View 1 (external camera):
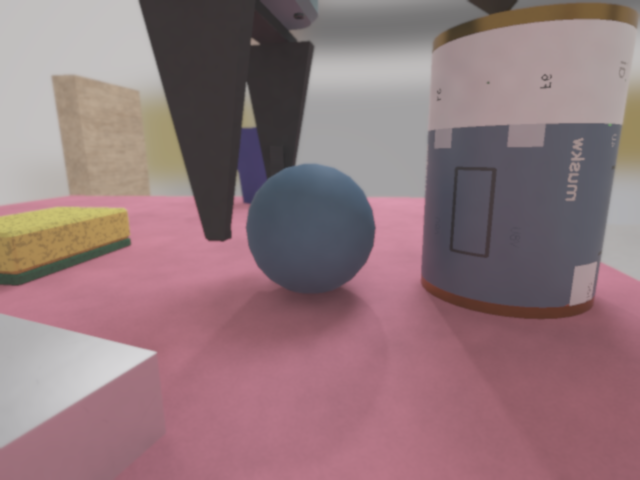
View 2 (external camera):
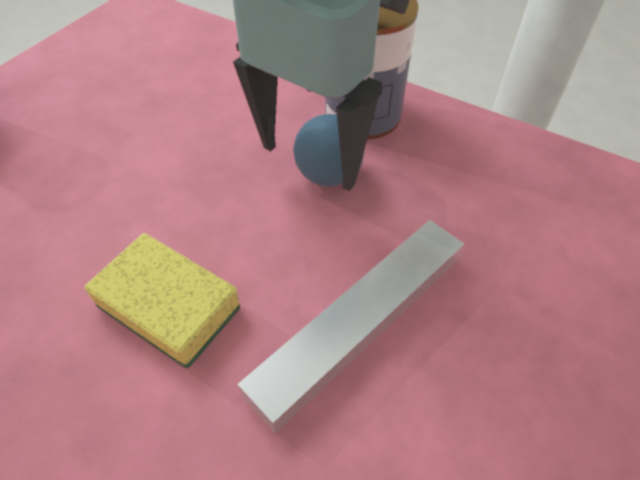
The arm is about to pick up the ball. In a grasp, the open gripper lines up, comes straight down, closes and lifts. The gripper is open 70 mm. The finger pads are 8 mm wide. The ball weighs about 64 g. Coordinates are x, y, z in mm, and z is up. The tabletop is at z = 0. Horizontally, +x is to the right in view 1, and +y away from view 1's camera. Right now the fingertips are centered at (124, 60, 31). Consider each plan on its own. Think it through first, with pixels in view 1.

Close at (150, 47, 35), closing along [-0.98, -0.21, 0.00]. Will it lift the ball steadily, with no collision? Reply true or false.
Open fingertips: (227, 223) and (382, 216)
Their height above the table: 35 mm
Way in: clear.
The fingers overlap it by 24 mm from their tips.
Width at the pads: 56 mm
Once gripped, the pads press on it about 10° from head-on.
Weight: about 64 g
Center of mass: (310, 229), 5 mm horizontally from the middle of where it's gripped
The pads can hold that.
Answer: true

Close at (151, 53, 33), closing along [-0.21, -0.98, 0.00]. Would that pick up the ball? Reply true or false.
Open fingertips: (289, 236) and (326, 209)
Their height above the table: 33 mm
Way in: clear.
The fingers overlap it by 26 mm from their tips.
Width at the pads: 57 mm
Once gripped, the pads press on it about 10° from head-on.
Weight: about 64 g
Center of mass: (310, 229), 2 mm horizontally from the middle of where it's gripped
The pads can hold that.
Answer: true

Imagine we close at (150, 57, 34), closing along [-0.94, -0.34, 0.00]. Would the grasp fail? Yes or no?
Open fingertips: (232, 222) and (374, 212)
Their height above the table: 34 mm
Way in: clear.
The fingers overlap it by 25 mm from their tips.
Width at the pads: 57 mm
Once gripped, the pads press on it about 10° from head-on.
Weight: about 64 g
Center of mass: (310, 229), 5 mm horizontally from the middle of where it's gripped
The pads can hold that.
Answer: No

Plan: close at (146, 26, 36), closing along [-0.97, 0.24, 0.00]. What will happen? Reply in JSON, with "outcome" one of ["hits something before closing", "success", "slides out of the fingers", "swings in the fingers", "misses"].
Open fingertips: (214, 221) and (386, 228)
Their height above the table: 36 mm
Way in: clear.
The fingers overlap it by 11 mm from their tips.
They meet a corner or a slope.
That's too steep for friction to hold.
Answer: {"outcome": "slides out of the fingers"}

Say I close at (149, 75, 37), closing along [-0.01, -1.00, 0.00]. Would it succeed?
Open fingertips: (304, 216) and (310, 197)
Their height above the table: 37 mm
Way in: a finger hits the ball at (312, 173).
Answer: No.

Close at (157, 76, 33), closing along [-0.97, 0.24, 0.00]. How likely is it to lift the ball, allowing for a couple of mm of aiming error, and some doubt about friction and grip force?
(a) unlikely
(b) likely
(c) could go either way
Open fingertips: (260, 210) and (391, 214)
Their height above the table: 33 mm
Way in: clear.
The fingers overlap it by 17 mm from their tips.
They meet a corner or a slope.
That's too steep for friction to hold.
Answer: a
